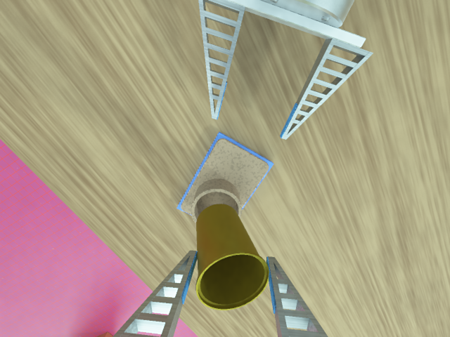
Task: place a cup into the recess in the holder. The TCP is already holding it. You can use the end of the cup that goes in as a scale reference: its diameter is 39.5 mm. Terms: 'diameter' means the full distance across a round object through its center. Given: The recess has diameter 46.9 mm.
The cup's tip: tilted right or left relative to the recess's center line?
Left
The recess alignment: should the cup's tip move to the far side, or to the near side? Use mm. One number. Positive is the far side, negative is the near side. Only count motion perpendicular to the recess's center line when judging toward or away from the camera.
4.5
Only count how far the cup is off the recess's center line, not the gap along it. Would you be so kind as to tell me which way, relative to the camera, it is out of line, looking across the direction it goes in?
Toward the camera
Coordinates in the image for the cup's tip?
(217, 222)
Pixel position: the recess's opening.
(216, 211)
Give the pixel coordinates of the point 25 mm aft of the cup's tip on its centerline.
(223, 241)
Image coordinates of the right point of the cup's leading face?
(238, 221)
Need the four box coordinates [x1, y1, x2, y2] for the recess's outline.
[194, 191, 238, 230]
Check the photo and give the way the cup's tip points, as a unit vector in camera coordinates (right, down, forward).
[-0.20, -0.33, 0.92]
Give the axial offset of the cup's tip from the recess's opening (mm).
25.2
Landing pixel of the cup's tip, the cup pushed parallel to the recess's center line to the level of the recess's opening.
(218, 208)
